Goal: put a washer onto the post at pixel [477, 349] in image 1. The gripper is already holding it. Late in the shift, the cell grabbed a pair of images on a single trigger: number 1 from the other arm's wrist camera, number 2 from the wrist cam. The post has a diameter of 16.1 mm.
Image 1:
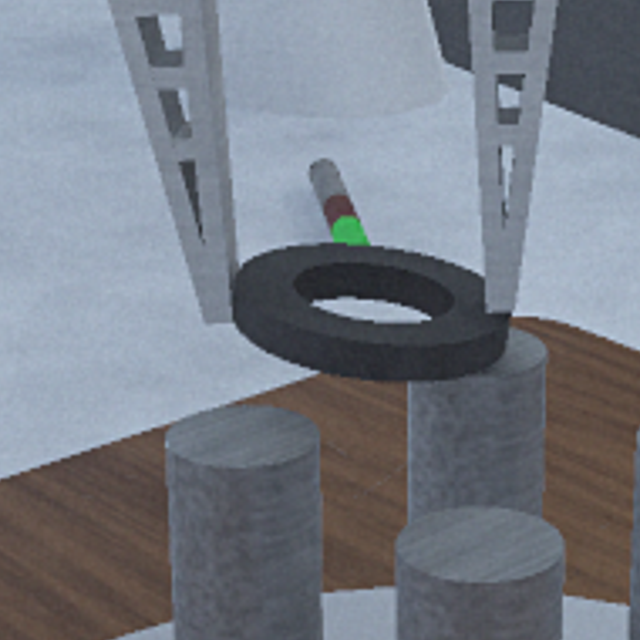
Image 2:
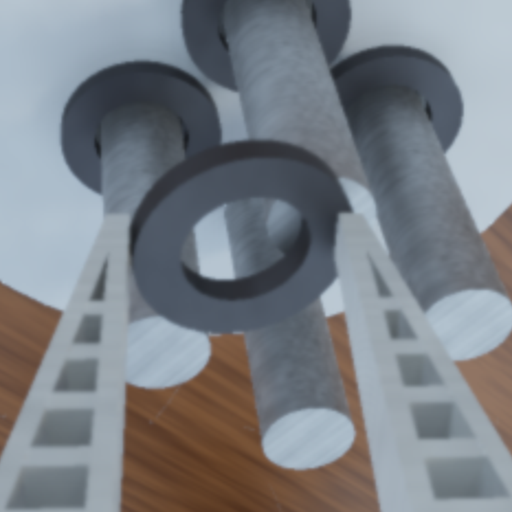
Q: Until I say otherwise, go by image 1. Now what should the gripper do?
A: Swing the washer's back end 7° to the left, pivoting on its leading end. Move the washer 12.4 mm to the right and 1.3 mm toward the viewer. Then guide it straight on.
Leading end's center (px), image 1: [369, 328]
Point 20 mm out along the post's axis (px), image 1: [479, 184]
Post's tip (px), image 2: [321, 220]
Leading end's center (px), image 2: [238, 230]
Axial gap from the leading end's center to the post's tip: 2.0 mm
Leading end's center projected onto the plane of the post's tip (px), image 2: [237, 220]
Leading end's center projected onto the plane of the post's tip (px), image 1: [370, 344]
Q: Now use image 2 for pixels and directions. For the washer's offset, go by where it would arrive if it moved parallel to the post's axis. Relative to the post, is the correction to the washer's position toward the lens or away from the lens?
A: Away from the lens
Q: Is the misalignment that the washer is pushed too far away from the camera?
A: No
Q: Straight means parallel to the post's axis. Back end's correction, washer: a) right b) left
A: b
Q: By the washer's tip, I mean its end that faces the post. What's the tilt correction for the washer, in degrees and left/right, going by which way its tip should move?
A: 7° right
